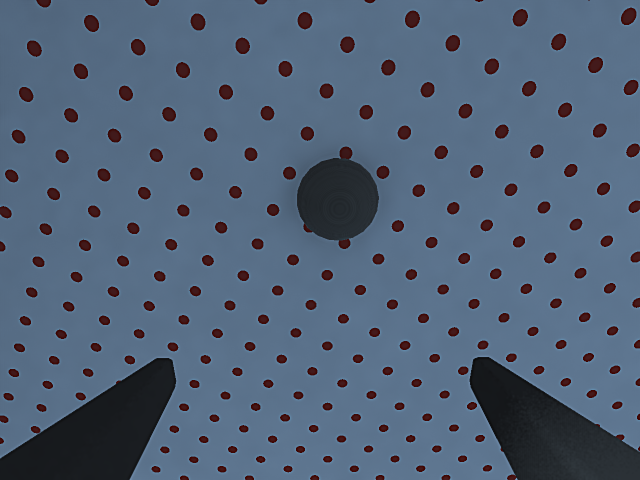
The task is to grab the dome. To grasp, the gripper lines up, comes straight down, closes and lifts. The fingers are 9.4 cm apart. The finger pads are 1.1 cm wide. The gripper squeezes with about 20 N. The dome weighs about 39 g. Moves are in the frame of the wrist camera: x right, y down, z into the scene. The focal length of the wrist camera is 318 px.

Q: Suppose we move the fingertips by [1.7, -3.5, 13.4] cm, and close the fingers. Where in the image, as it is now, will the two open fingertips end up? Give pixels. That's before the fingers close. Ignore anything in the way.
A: [280, 249] and [407, 248]

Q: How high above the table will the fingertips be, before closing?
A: 2.3 cm

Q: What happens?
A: The fingers miss it, and close on air.

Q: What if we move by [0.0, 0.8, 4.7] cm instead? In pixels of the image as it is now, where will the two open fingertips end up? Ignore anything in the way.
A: [220, 346] and [423, 345]

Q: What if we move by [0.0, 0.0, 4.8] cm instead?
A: [221, 328] and [422, 328]

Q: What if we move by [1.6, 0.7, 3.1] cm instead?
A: [246, 356] and [473, 356]

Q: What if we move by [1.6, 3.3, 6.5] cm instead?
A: [261, 383] and [442, 383]
